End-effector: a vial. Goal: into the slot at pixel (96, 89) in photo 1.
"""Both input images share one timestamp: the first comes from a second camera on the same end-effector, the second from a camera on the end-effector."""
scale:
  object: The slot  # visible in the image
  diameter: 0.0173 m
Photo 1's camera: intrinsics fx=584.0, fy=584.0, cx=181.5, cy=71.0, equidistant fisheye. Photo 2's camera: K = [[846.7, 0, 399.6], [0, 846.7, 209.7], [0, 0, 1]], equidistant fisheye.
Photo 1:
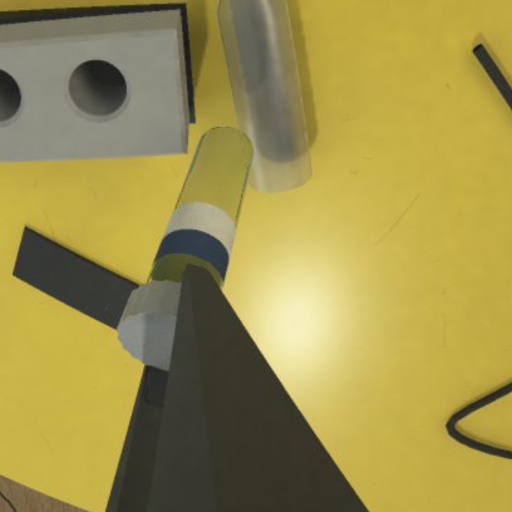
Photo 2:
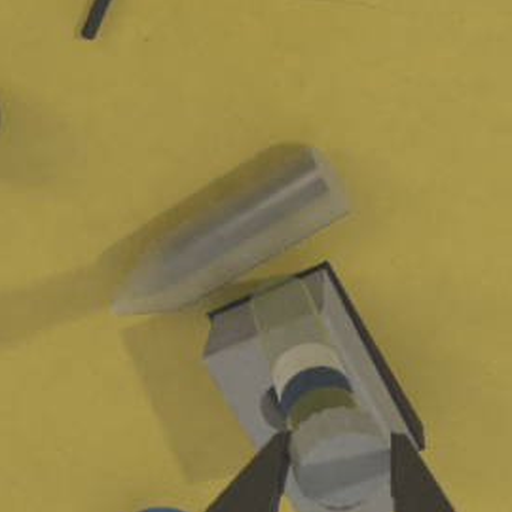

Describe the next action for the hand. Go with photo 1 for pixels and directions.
Tilt the vial's rear end 9° to the right and 13° nearer to the camera, pivoting on its tip. Shift the vial 39 mm to the left and 5 mm nearer to the camera. Then slide it straight in.

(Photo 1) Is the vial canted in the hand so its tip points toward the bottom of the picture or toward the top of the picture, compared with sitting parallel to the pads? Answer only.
up

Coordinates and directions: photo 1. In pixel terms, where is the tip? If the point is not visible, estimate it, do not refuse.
[226, 148]

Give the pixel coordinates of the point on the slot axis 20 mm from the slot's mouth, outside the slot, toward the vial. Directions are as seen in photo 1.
[83, 114]

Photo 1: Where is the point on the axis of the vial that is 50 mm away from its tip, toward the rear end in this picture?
[185, 281]

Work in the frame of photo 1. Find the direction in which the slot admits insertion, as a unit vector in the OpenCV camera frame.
[0.03, -0.29, 0.96]

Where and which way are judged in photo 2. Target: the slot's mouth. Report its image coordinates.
[289, 410]

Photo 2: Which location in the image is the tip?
[279, 299]

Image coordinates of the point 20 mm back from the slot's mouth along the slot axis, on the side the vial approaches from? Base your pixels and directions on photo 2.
[286, 448]

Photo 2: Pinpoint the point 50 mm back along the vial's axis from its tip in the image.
[324, 418]

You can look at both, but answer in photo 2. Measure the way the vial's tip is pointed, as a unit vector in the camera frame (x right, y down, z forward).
[-0.30, -0.40, 0.86]

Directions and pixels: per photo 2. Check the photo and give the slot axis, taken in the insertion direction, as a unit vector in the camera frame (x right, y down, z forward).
[-0.07, -0.30, 0.95]

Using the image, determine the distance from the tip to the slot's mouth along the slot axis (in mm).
11 mm

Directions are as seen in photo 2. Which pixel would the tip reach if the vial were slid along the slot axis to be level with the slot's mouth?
[282, 283]

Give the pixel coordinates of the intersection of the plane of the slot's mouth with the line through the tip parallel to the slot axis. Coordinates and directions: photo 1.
[225, 133]
